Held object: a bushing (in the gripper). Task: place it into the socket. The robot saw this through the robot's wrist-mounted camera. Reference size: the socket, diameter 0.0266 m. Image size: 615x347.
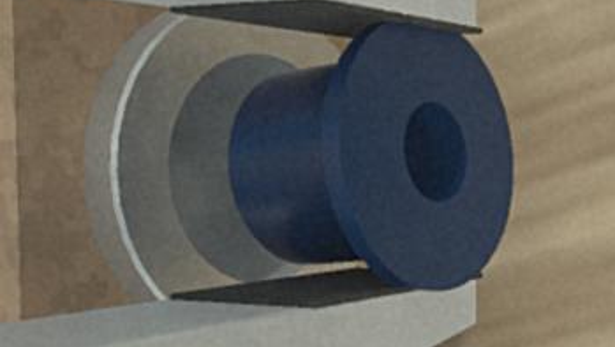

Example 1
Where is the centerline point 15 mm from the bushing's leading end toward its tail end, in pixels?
(421, 153)
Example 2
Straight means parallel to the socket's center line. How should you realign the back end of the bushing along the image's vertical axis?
Tilt it down
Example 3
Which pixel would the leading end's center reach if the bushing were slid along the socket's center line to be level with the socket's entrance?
(227, 170)
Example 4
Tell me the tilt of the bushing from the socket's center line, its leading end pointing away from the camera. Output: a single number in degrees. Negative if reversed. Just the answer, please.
0
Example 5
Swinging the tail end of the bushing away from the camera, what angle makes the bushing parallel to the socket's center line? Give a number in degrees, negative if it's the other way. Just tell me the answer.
0
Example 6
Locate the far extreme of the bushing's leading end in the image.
(371, 164)
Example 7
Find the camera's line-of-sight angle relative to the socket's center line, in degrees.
46°
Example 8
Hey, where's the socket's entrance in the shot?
(265, 168)
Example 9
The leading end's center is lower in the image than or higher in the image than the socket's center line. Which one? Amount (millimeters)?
0 mm
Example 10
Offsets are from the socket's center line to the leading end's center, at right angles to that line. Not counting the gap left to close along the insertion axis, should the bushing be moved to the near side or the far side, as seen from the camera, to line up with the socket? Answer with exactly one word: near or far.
far
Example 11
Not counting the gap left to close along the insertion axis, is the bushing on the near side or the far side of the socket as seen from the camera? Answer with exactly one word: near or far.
near
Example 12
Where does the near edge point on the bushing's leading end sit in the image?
(228, 170)
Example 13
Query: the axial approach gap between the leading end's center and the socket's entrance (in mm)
11 mm
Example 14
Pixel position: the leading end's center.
(305, 167)
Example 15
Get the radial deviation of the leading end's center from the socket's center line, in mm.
5 mm
